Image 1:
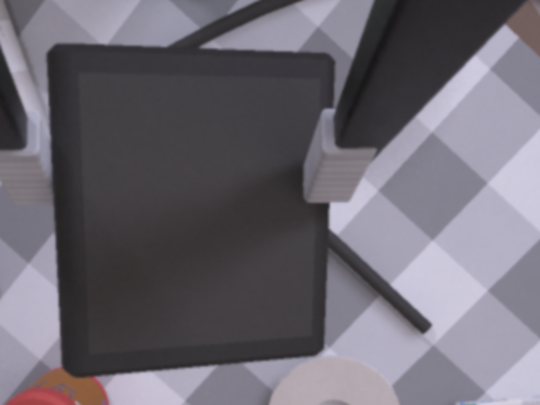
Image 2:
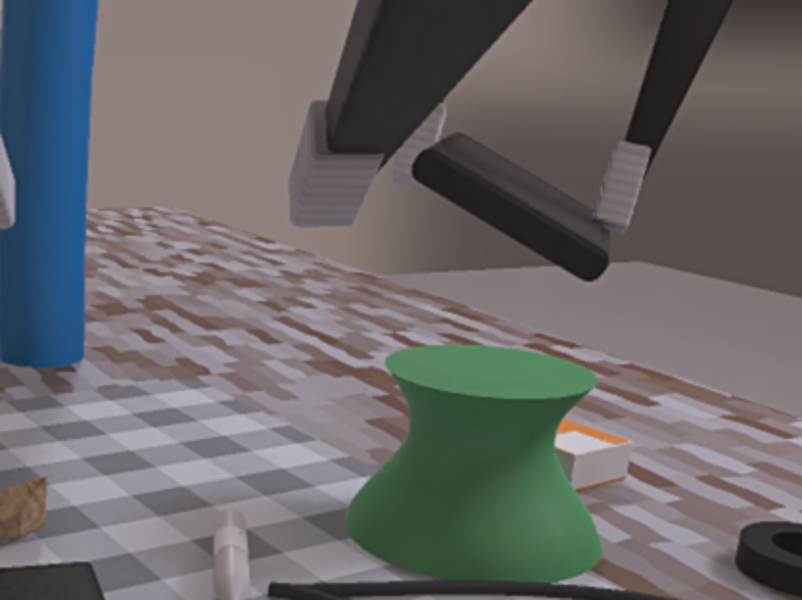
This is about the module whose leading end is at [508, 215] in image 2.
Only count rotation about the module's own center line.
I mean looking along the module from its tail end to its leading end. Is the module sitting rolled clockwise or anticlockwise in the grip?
Anticlockwise
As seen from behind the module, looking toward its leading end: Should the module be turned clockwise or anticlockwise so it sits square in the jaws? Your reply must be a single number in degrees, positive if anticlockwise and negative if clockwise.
-18
